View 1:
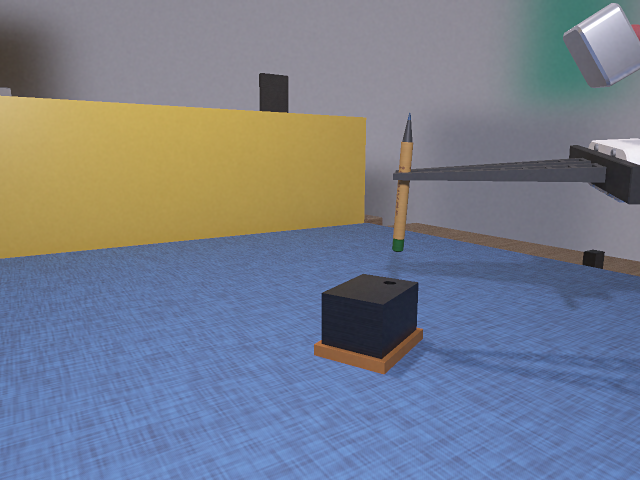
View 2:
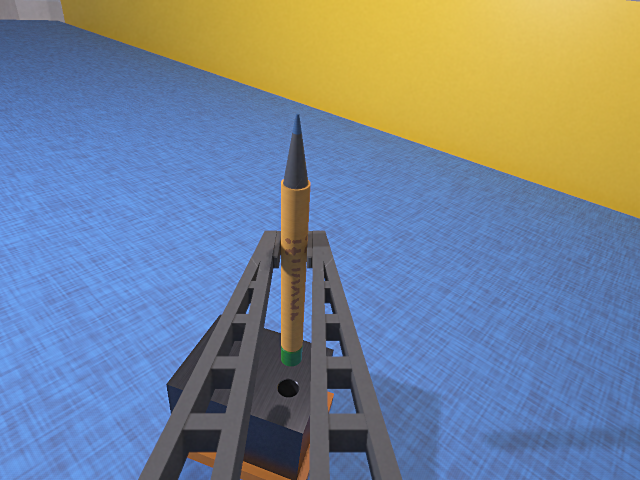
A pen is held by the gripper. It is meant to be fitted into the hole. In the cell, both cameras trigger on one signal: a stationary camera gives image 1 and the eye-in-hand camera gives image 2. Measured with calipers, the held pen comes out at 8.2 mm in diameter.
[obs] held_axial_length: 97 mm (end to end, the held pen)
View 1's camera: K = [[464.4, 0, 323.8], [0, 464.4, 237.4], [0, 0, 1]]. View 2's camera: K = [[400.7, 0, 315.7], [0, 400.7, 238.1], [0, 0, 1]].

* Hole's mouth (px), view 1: (389, 282)
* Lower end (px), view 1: (397, 251)
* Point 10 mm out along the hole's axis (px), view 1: (390, 269)
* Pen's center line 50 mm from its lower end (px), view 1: (403, 181)
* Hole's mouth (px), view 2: (288, 387)
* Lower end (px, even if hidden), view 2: (291, 359)
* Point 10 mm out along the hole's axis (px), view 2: (289, 372)
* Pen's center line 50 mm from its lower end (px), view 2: (293, 259)
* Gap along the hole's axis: 24.1 mm
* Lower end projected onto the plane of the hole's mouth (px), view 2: (287, 397)
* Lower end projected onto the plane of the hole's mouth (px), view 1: (396, 283)
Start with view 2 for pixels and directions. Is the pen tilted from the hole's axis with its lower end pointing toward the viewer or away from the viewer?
Away
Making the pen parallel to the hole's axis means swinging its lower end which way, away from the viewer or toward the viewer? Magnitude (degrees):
Toward, 3°
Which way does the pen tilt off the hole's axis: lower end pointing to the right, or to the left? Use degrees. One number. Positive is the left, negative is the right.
-3
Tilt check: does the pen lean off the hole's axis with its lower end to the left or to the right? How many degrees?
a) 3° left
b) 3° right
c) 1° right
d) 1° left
b
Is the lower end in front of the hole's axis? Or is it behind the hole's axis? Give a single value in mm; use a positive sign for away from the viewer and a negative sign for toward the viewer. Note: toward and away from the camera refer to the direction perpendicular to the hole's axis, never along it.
-5.0
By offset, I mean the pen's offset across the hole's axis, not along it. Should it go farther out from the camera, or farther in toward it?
Farther out from the camera, 5.0 mm.
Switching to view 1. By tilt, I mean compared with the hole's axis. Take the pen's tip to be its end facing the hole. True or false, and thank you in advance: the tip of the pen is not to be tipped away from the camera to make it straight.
True
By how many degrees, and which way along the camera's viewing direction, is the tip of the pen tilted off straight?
3° away from the camera
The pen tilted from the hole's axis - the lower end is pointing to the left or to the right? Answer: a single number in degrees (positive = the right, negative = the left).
-3
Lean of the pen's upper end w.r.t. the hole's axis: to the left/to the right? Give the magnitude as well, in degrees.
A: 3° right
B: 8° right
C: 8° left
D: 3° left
A
